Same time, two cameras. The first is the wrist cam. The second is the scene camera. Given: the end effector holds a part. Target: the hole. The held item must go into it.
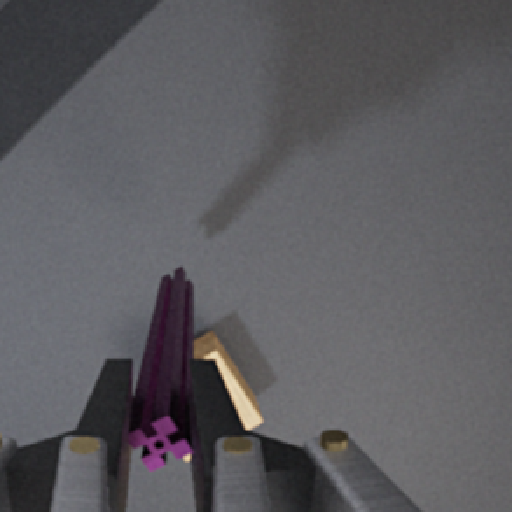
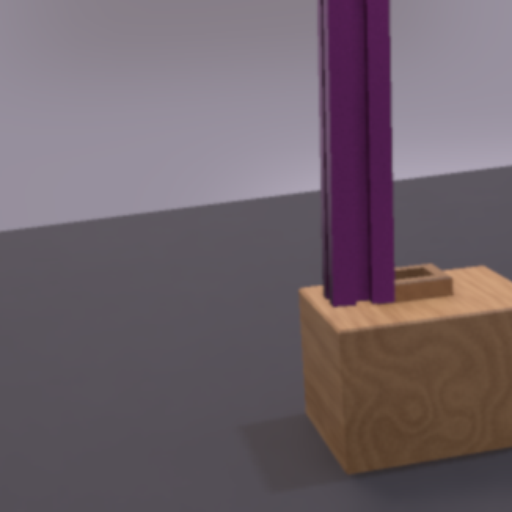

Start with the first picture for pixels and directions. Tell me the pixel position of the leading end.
[177, 281]

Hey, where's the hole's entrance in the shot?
[208, 416]

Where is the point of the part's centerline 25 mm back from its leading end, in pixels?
[175, 299]

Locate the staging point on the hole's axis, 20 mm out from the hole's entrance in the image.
[211, 437]

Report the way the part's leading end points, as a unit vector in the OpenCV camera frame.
[0.06, -0.03, 1.00]

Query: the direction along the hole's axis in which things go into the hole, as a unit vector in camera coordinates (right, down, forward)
[0.02, -0.01, 1.00]

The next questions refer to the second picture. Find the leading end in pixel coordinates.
[358, 299]

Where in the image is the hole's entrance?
[405, 274]

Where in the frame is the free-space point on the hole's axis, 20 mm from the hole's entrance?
[400, 180]

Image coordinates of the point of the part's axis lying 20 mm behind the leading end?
[356, 177]

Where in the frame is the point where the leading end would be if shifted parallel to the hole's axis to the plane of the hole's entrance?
[362, 360]

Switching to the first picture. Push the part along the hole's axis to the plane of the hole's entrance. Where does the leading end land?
[177, 276]

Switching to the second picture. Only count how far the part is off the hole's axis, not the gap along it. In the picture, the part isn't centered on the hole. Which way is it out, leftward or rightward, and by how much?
Leftward, 8.8 mm

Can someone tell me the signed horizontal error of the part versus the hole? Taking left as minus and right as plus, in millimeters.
-8.8 mm

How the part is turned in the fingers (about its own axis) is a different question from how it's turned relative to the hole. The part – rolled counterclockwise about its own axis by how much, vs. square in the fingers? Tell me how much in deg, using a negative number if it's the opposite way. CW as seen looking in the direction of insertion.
31

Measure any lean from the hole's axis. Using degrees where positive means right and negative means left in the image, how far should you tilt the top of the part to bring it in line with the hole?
-2°

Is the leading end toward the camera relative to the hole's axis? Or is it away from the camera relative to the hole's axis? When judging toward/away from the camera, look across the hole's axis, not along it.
toward

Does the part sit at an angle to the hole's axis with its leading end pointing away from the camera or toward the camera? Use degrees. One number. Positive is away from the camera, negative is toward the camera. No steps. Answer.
0
